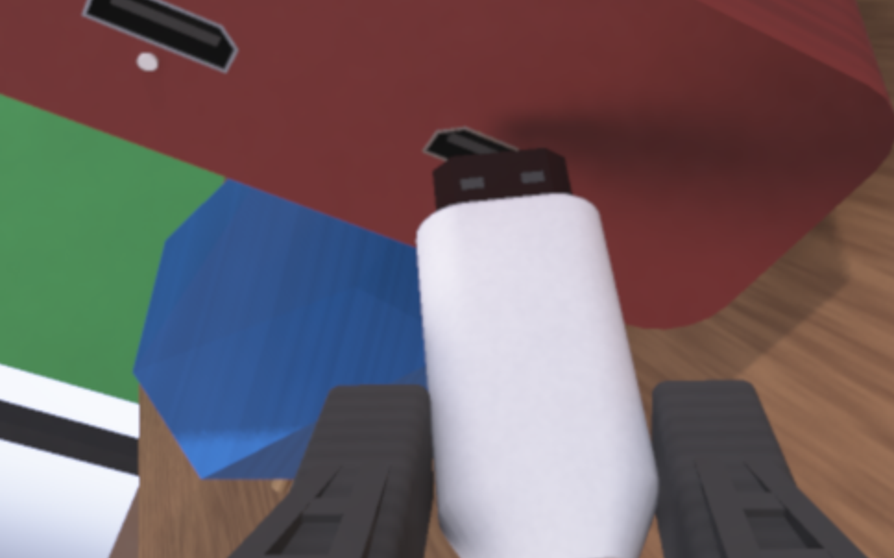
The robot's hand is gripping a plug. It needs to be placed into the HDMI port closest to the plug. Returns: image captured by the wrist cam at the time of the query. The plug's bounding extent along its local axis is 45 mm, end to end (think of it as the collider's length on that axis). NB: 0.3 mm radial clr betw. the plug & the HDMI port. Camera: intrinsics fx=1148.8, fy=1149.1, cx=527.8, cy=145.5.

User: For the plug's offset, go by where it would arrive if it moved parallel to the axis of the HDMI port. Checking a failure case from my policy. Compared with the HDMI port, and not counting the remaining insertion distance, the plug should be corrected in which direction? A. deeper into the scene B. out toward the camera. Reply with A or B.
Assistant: A

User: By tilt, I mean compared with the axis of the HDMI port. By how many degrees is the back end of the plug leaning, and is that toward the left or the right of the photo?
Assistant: 7°, toward the right.

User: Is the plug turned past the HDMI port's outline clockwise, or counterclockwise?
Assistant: counterclockwise

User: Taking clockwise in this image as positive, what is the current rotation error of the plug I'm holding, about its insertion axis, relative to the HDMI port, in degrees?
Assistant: -31°
